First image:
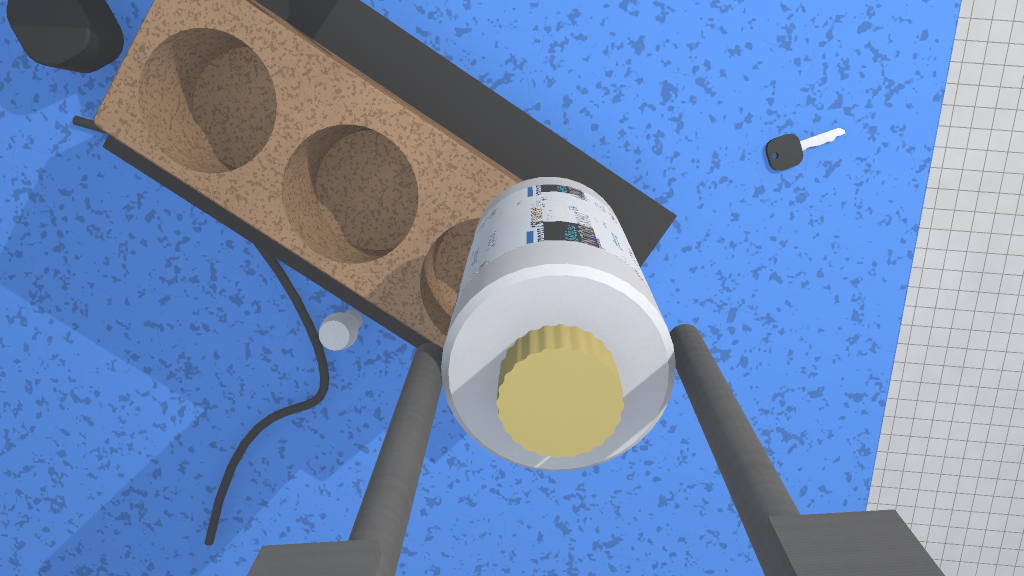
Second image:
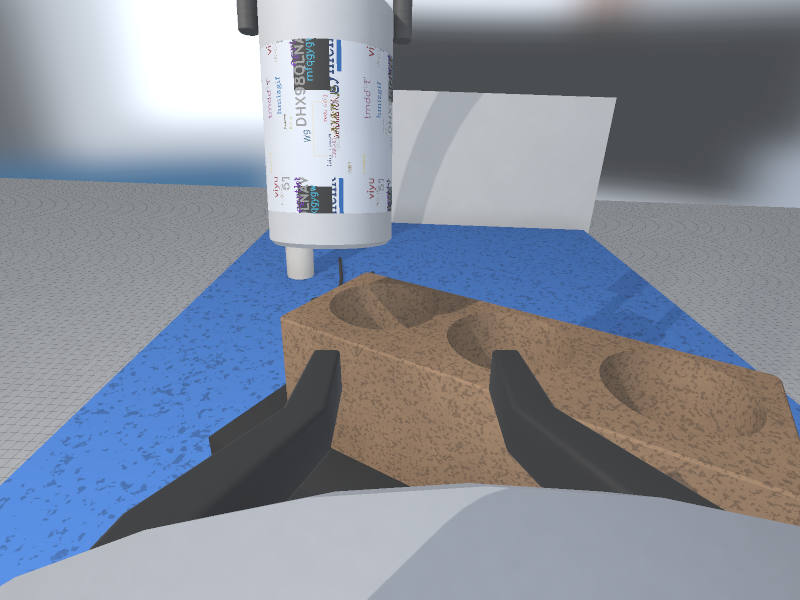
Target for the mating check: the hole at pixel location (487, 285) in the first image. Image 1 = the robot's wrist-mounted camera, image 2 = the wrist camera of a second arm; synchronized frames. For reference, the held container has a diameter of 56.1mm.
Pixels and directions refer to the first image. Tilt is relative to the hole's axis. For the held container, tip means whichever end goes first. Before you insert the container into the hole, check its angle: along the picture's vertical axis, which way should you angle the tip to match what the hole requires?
Down

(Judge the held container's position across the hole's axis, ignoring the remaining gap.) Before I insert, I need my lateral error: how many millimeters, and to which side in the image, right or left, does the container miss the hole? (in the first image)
25.9 mm, right

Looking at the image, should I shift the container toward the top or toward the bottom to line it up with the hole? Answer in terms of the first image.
Shift it toward the bottom of the image.

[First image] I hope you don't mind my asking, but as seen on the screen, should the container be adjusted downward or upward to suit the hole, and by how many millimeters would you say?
Downward, 21.4 mm
